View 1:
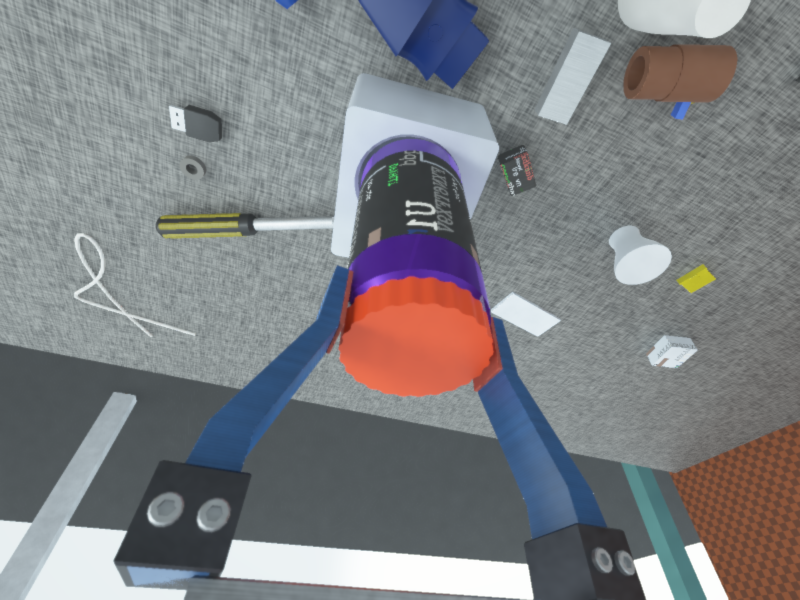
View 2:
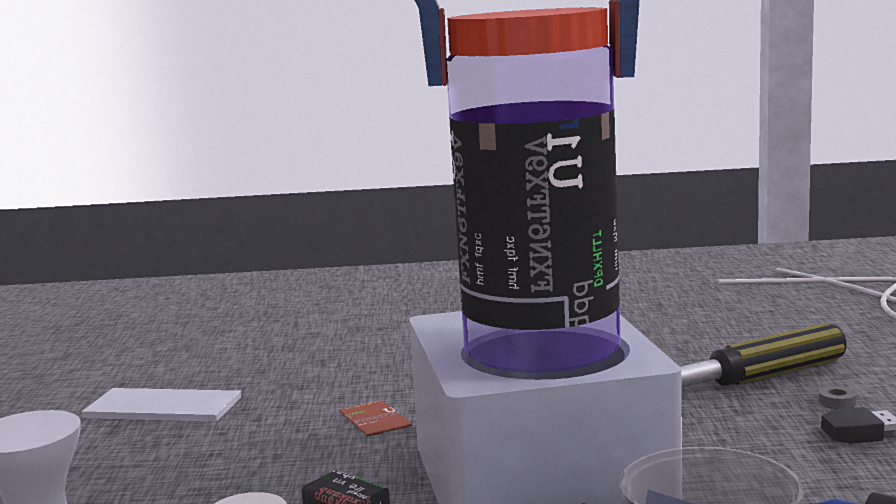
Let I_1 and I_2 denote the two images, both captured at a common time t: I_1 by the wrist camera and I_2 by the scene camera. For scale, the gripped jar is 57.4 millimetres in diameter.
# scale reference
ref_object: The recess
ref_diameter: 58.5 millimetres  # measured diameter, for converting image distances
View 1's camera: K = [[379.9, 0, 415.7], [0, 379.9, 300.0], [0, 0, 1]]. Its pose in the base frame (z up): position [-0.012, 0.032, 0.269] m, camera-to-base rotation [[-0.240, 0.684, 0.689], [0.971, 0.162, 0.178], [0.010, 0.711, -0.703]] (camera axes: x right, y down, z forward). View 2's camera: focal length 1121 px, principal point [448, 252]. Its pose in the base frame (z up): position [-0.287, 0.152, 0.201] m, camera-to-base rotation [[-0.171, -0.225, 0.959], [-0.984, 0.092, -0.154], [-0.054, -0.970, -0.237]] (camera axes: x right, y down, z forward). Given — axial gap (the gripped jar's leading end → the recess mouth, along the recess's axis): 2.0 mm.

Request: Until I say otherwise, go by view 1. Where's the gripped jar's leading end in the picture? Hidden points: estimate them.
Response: [411, 187]

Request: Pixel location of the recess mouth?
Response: [408, 188]

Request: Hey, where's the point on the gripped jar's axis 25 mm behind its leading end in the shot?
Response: [412, 210]

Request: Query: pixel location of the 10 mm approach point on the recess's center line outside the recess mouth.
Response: [407, 197]

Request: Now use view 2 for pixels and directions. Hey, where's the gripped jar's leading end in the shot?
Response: [542, 347]

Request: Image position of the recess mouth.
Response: [544, 350]

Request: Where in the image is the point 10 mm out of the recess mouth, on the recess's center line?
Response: [543, 324]

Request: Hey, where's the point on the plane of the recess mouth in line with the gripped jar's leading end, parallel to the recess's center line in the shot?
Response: [542, 352]

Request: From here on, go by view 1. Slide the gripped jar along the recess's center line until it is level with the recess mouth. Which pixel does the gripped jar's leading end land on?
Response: [411, 185]

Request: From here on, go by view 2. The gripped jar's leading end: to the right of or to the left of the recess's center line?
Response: left

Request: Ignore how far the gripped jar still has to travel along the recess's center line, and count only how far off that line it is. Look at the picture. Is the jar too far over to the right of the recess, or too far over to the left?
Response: left

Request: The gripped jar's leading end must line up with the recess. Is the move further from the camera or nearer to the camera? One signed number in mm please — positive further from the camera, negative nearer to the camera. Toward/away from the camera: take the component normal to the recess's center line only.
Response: 2.5

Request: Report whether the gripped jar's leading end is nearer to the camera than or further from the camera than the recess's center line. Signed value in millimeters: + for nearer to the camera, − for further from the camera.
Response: 2.5

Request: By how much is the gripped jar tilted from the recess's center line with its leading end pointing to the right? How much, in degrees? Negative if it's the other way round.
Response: 1

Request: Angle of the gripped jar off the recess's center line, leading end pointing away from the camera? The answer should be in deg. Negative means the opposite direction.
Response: 1

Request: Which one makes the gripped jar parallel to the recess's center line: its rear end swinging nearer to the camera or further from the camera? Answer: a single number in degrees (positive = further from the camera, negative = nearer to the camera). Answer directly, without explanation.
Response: 1
